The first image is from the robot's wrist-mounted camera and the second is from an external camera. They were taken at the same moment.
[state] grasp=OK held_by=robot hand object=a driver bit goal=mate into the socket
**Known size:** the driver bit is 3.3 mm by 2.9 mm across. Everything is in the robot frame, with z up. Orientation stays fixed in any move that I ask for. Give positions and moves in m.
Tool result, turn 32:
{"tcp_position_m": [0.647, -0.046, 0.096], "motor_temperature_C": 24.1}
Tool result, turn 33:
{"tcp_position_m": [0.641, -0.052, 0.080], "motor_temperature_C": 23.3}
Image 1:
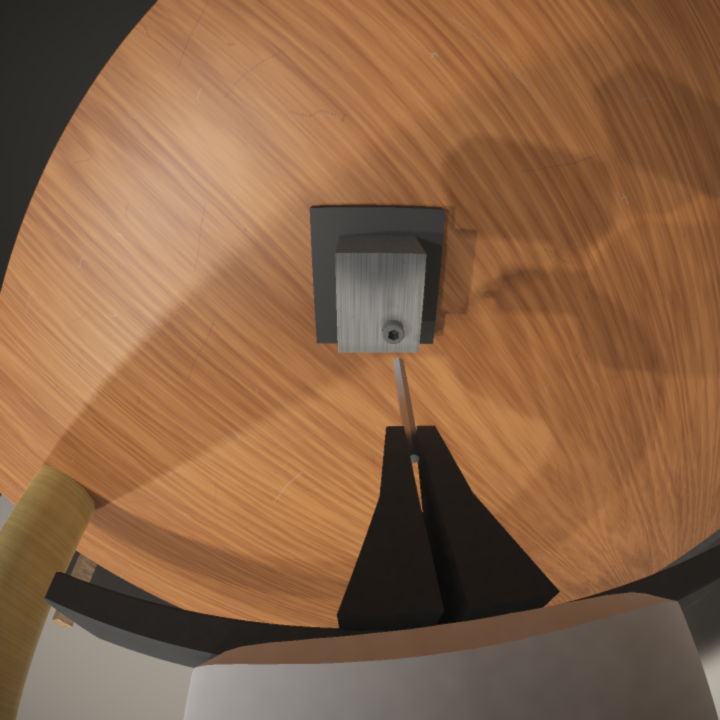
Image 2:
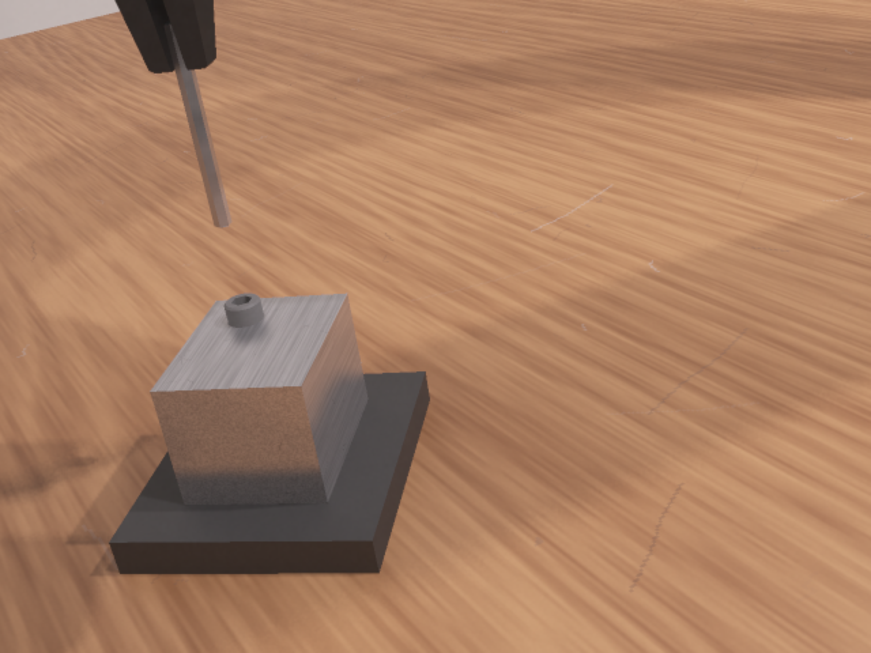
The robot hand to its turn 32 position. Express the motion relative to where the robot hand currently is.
[0.006, 0.006, 0.016]

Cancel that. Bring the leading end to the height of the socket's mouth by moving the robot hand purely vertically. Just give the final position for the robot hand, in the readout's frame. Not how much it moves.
[0.641, -0.052, 0.065]
